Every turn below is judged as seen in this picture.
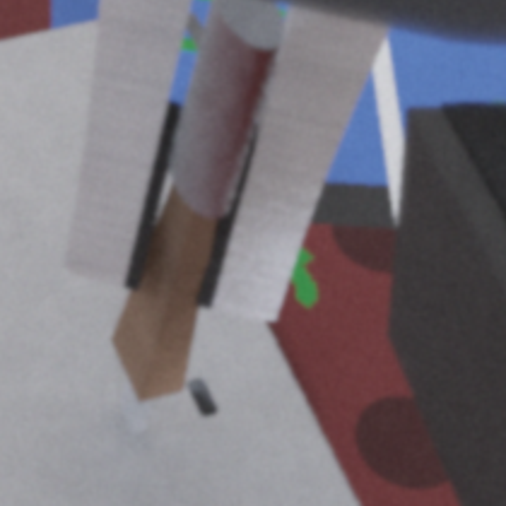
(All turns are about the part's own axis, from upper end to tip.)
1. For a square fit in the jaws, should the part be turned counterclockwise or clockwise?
clockwise
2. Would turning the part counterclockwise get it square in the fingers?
no
